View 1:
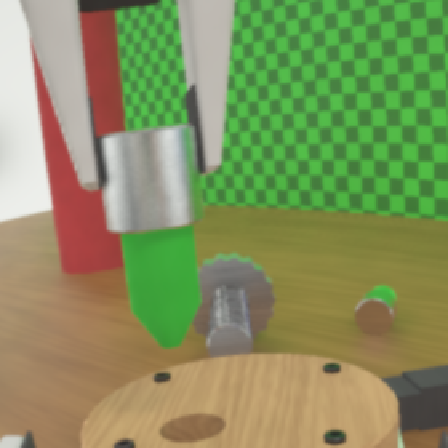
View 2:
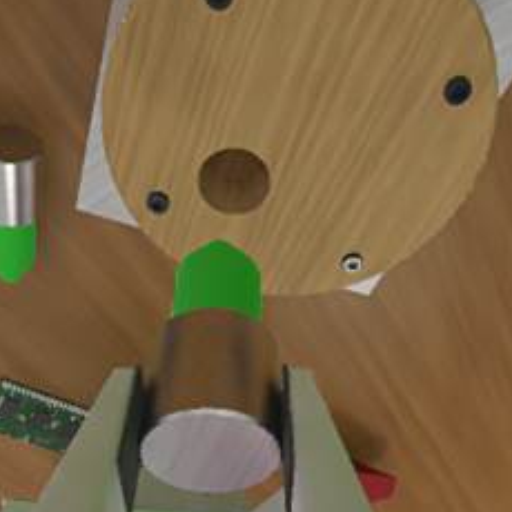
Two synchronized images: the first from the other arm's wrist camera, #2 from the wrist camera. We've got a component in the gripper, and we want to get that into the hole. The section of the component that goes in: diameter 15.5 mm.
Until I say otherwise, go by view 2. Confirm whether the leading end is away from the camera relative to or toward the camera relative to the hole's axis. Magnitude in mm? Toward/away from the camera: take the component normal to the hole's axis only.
Away, 1.7 mm
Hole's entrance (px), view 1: [192, 427]
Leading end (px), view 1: [171, 345]
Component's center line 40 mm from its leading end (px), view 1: [149, 165]
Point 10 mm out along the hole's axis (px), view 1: [187, 388]
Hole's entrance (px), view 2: [234, 182]
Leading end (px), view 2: [219, 249]
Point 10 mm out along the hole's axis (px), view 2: [233, 208]
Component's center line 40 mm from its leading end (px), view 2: [212, 413]
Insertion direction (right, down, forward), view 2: [0.00, -0.74, 0.67]
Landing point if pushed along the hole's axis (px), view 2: [222, 189]
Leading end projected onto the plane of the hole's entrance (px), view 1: [183, 432]
